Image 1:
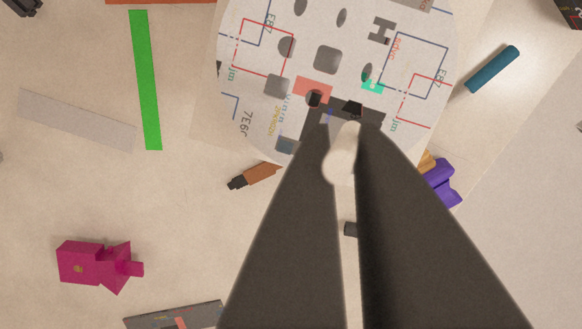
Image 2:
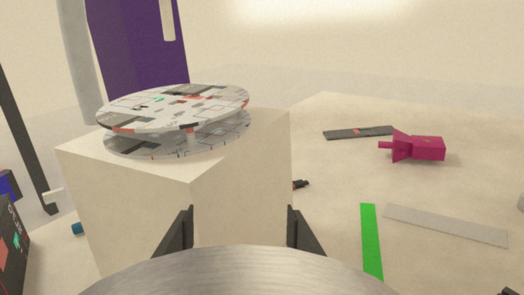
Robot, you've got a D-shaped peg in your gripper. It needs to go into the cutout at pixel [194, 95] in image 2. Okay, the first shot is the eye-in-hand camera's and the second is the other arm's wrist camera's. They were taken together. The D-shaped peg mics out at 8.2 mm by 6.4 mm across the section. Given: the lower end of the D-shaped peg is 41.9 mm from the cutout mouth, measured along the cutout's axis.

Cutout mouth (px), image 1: (314, 99)
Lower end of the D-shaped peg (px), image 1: (351, 131)
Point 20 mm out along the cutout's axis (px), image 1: (314, 109)
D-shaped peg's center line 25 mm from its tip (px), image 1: (348, 141)
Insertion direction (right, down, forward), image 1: [0.05, -0.37, 0.93]
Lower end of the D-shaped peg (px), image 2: (169, 39)
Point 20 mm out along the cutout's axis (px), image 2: (190, 69)
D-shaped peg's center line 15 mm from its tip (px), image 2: (167, 18)
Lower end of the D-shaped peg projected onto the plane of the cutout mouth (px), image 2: (179, 94)
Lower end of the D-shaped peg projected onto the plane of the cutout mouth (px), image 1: (343, 105)

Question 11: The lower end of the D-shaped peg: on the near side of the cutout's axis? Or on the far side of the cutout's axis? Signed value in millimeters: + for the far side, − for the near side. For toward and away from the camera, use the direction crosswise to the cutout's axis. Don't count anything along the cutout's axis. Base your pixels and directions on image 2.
9.0

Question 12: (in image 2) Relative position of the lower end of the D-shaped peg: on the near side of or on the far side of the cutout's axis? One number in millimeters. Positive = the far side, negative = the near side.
9.0

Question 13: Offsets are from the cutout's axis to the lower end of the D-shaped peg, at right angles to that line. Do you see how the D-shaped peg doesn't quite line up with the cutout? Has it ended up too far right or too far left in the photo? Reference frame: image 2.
It's ended up too far left.

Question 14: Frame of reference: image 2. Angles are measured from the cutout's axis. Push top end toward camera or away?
away

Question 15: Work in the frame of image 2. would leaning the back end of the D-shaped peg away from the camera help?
yes

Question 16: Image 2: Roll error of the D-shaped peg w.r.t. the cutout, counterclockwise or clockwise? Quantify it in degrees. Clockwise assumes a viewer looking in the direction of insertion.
Counterclockwise, 4°

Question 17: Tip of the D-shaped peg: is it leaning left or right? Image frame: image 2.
Left.

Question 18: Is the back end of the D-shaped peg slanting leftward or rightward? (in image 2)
It slants rightward.

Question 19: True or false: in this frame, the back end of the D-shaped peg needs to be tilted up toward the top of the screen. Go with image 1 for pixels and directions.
False

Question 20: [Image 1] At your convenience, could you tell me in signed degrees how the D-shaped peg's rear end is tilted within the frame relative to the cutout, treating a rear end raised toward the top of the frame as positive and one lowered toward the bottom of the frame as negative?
+9°
